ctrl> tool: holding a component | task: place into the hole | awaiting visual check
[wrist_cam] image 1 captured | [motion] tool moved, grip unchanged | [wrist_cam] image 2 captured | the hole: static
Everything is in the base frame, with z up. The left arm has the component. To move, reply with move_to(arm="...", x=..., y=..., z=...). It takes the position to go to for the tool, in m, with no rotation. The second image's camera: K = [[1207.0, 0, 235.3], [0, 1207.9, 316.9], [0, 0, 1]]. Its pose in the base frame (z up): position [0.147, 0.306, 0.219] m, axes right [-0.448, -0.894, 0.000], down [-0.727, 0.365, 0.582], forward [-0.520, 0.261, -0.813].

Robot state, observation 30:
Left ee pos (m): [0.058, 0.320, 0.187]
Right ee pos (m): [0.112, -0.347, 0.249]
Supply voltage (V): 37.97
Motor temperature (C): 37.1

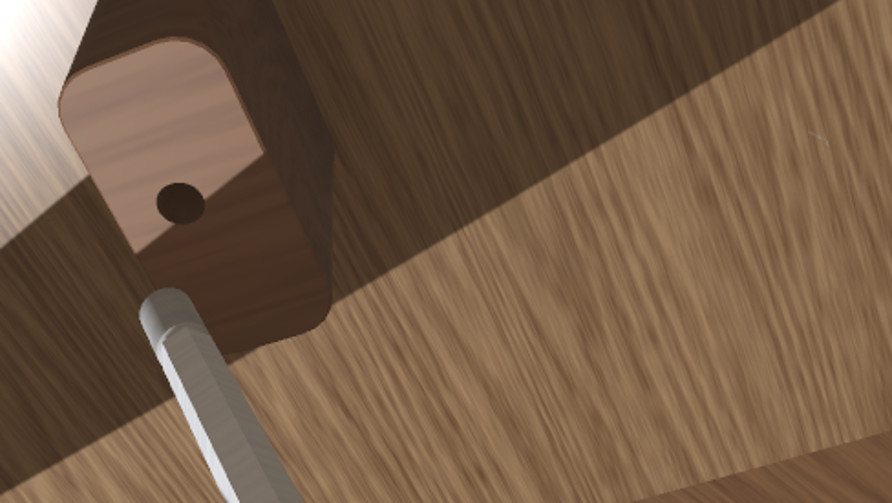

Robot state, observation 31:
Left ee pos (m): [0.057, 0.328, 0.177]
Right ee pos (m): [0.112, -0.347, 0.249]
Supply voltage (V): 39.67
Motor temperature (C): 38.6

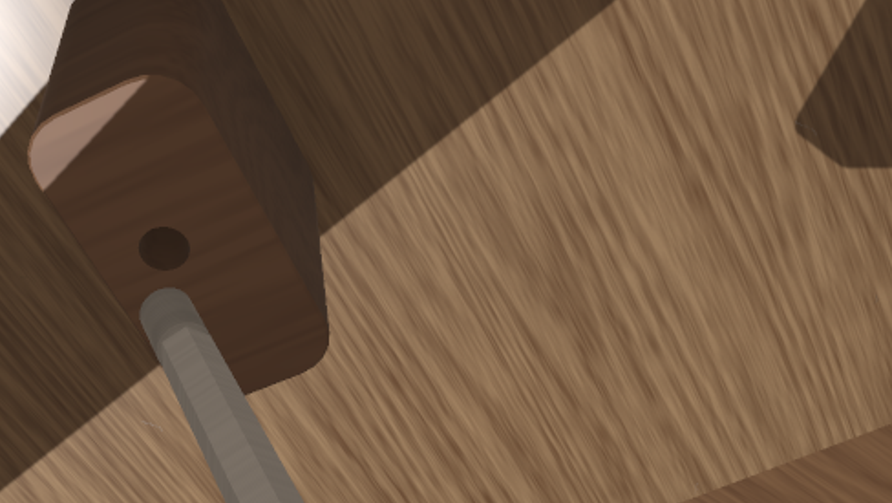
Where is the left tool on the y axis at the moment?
0.328
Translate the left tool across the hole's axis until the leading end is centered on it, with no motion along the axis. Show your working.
Now at [0.057, 0.328, 0.177]
Move by [-0.003, 0.003, 0.000]
x: 0.057 - 0.003 = 0.054
y: 0.328 + 0.003 = 0.331
z: 0.177 + 0.000 = 0.177
=> move_to(arm="left", x=0.054, y=0.331, z=0.177)
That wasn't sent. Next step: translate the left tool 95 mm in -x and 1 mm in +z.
move_to(arm="left", x=-0.038, y=0.328, z=0.178)
